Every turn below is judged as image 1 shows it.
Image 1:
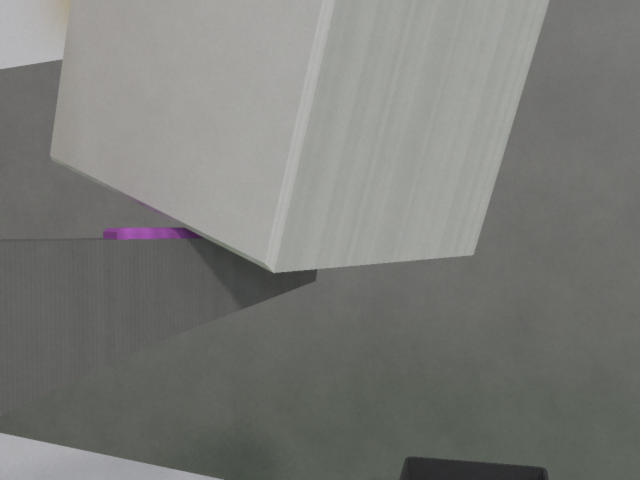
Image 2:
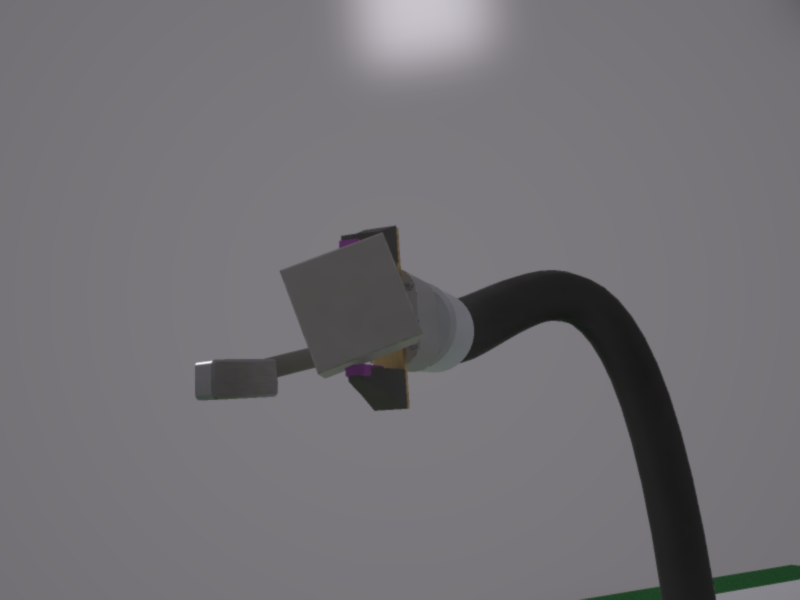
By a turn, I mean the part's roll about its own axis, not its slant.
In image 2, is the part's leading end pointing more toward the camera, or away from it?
Toward

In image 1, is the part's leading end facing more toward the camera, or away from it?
Away

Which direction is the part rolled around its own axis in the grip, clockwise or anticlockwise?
Clockwise
